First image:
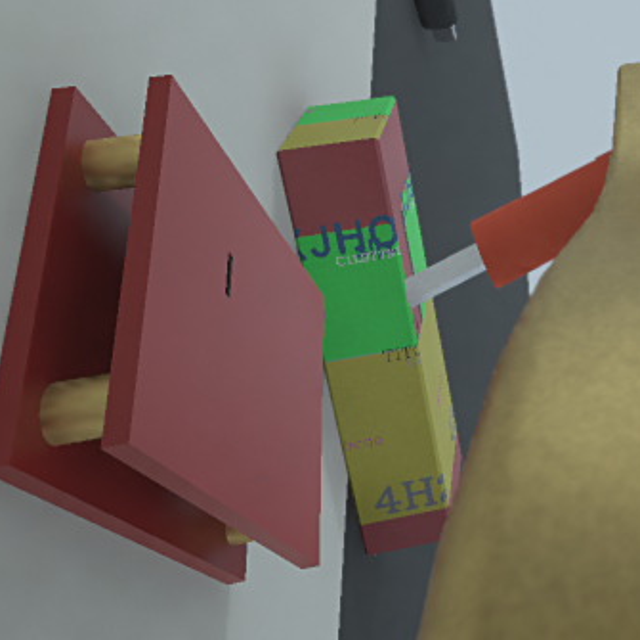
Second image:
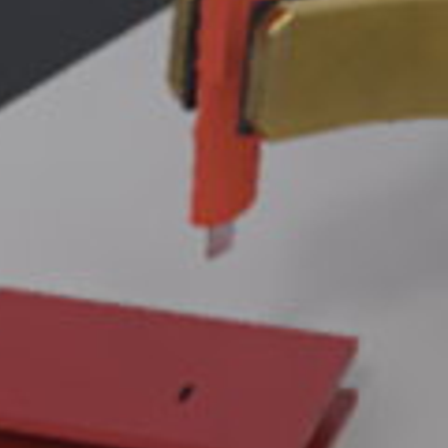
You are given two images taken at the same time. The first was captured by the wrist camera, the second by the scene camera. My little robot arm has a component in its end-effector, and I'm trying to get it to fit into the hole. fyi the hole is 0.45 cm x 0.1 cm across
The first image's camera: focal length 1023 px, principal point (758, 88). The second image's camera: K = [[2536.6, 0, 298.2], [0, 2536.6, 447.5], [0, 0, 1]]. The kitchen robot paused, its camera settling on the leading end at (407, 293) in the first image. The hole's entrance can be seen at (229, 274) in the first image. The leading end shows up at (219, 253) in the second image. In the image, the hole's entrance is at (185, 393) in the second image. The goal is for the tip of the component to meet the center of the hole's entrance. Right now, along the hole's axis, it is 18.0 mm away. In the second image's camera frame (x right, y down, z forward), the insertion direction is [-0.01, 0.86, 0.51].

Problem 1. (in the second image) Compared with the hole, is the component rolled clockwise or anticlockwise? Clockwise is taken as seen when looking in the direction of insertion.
clockwise
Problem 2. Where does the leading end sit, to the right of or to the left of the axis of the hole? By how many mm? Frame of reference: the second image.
4.6 mm right
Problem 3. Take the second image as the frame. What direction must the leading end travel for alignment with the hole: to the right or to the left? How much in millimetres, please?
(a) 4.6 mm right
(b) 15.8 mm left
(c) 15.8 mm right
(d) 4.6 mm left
d
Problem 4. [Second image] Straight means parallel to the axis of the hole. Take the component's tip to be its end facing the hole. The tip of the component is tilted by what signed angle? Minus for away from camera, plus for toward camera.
-18°
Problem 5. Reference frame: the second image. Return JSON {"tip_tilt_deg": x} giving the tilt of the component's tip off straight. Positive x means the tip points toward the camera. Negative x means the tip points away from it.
{"tip_tilt_deg": -18}
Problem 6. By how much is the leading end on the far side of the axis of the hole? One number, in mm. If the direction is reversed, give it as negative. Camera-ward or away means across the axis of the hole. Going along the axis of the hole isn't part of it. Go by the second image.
5.4
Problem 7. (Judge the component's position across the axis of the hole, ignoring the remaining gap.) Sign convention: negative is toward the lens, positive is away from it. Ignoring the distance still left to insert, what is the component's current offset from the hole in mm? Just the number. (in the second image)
5.4
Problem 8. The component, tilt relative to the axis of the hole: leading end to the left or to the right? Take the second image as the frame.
left
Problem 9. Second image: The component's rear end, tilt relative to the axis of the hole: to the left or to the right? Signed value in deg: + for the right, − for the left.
4
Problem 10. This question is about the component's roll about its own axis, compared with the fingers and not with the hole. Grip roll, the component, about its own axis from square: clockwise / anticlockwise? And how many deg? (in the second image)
Can't tell exactly from this view: probably between 15° clockwise and 14° anticlockwise. A closer look or another angle would help.
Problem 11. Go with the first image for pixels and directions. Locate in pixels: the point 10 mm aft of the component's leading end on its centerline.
(500, 246)
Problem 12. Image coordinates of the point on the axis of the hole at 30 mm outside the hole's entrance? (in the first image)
(526, 229)
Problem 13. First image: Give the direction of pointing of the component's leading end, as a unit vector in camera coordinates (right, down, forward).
[-0.88, 0.44, -0.19]
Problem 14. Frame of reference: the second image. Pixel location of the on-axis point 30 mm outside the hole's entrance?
(182, 186)
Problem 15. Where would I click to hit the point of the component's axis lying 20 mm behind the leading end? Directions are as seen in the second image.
(229, 139)
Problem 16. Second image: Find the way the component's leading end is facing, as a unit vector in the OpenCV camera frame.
[-0.08, 0.66, 0.75]
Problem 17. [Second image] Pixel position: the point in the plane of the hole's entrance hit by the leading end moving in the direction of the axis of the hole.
(220, 373)
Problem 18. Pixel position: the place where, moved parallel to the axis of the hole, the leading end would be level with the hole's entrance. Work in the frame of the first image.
(215, 325)
